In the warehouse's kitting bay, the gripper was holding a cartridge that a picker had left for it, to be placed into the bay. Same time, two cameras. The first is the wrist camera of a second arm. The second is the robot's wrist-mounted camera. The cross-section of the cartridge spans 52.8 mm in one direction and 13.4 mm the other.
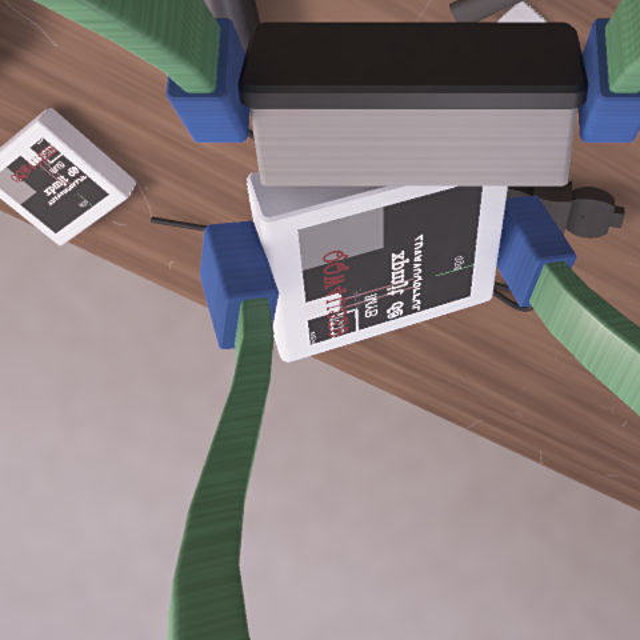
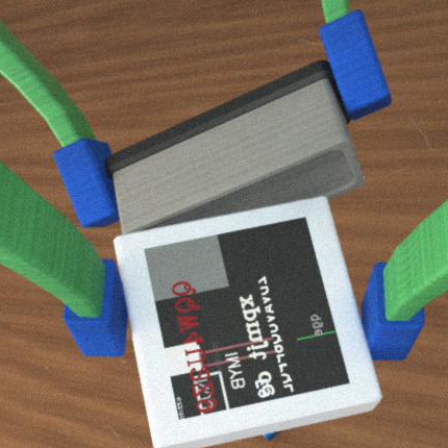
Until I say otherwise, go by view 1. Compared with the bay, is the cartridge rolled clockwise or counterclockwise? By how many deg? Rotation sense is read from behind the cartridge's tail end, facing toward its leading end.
clockwise, 21 deg

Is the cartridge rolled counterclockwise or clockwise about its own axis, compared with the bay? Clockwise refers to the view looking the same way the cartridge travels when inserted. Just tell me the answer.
clockwise

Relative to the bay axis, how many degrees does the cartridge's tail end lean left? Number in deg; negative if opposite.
1

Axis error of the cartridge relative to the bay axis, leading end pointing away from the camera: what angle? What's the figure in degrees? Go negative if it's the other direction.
-8

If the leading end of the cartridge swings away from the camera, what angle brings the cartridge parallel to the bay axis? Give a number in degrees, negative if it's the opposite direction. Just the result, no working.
8

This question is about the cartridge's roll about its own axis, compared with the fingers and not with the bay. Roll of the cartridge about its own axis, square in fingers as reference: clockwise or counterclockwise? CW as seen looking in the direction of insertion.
clockwise
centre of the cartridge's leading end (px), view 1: (382, 163)
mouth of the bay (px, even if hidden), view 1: (414, 153)
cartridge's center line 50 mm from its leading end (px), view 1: (382, 304)
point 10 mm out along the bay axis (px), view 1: (415, 190)
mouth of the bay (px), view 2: (244, 209)
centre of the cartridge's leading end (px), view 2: (221, 226)
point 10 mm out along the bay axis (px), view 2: (252, 243)
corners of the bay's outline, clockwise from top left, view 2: (132, 236), (341, 148), (356, 183), (160, 262)
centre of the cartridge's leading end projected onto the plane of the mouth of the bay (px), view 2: (219, 218)
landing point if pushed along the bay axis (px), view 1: (381, 154)
